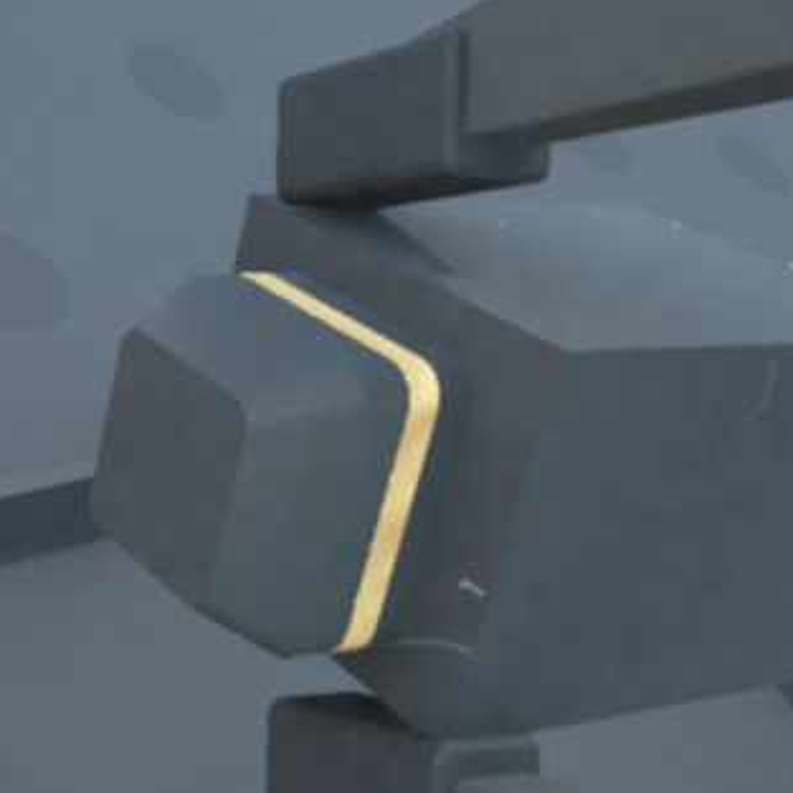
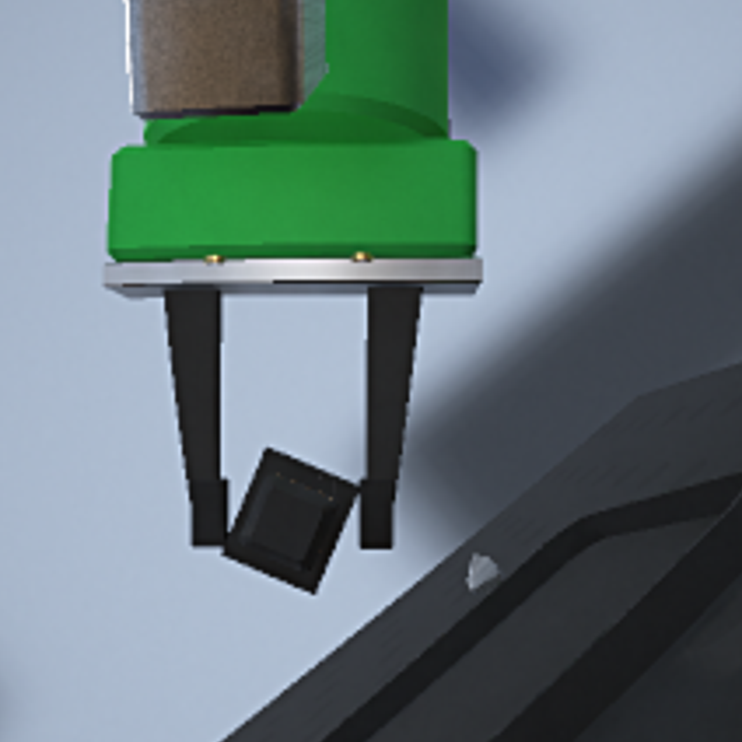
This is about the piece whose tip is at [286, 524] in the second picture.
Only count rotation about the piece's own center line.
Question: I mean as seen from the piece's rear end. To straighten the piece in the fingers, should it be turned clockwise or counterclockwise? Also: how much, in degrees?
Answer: clockwise, 23°
